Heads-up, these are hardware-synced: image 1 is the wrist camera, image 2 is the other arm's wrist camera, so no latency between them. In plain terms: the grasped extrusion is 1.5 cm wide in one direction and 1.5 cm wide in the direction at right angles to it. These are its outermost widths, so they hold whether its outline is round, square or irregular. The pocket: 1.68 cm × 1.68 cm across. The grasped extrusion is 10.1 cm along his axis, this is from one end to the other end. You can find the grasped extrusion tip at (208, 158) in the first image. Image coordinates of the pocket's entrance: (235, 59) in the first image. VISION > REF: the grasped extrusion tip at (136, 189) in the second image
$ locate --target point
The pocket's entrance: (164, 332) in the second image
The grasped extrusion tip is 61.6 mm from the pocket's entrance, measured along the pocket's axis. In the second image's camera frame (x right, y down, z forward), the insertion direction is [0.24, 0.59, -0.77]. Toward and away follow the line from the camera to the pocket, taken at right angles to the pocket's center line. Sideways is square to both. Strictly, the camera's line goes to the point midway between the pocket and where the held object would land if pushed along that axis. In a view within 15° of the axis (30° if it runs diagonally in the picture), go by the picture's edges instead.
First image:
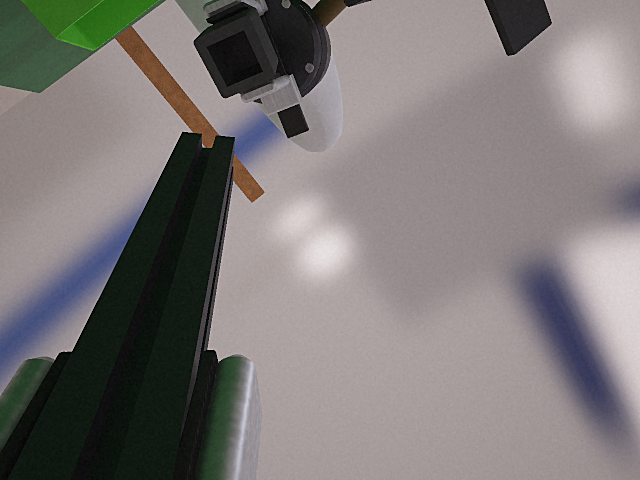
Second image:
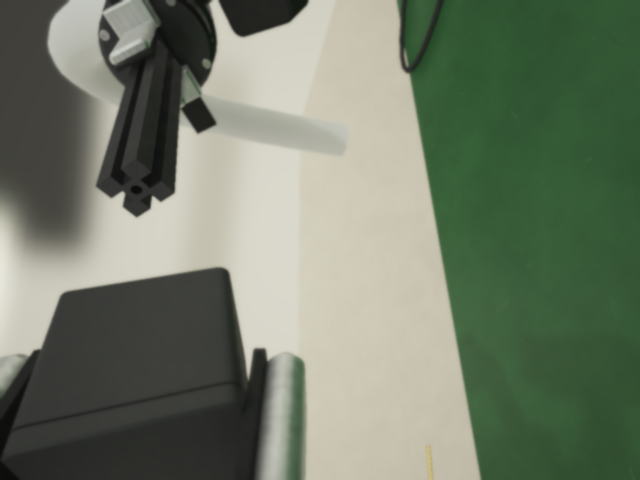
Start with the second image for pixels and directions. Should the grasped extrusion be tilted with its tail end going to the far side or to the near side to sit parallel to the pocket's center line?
Far side
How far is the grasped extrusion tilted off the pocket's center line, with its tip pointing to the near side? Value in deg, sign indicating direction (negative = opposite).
-5.9
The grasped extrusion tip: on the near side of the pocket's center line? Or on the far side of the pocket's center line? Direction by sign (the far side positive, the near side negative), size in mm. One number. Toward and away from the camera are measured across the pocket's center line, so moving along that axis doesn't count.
+9.5
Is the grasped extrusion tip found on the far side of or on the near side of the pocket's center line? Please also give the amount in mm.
Far side, 9.5 mm
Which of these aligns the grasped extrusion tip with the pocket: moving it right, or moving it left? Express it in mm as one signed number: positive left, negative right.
-9.6
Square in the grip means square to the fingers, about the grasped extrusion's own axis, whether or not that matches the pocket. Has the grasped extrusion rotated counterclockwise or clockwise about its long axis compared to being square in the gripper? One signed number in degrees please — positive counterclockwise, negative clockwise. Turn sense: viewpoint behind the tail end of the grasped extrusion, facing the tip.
-8.1
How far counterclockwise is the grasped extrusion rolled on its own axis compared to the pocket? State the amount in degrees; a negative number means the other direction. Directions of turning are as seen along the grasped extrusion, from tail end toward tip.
-30.2
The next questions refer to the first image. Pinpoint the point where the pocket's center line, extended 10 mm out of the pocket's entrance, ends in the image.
(231, 66)
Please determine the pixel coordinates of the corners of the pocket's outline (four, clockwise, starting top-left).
(206, 47), (243, 30), (262, 71), (227, 86)
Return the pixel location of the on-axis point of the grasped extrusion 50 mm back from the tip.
(180, 255)
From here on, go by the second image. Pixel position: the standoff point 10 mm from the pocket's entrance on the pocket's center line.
(167, 291)
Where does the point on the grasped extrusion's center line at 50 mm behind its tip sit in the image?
(149, 112)
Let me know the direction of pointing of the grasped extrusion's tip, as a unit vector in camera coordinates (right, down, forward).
[0.22, 0.67, -0.71]
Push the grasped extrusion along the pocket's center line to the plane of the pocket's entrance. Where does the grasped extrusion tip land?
(98, 366)
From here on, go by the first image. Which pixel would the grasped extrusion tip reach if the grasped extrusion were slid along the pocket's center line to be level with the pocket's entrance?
(237, 93)
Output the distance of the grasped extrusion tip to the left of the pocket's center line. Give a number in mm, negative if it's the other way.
-6.5
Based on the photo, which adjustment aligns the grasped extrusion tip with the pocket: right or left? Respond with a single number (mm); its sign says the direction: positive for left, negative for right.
+6.5
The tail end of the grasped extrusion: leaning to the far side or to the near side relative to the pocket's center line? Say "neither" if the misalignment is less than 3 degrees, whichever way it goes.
Near side
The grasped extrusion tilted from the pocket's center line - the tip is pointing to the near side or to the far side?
Far side
